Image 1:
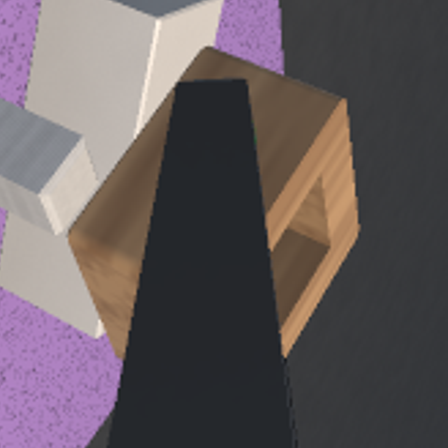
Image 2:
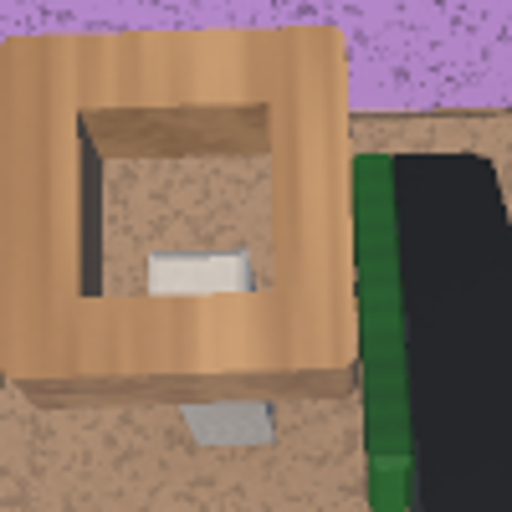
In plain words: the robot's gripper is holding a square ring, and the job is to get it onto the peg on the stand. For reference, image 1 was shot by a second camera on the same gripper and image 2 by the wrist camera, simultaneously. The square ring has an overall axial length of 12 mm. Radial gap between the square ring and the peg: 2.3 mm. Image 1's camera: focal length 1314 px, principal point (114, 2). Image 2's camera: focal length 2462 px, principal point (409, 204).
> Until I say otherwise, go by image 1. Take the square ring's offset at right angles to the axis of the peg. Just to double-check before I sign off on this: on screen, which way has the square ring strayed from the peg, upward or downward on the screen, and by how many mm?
Upward, 1.9 mm

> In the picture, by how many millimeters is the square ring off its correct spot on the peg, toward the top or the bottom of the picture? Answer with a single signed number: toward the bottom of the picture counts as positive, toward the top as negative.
-1.9 mm

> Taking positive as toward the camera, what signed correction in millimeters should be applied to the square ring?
+0.9 mm
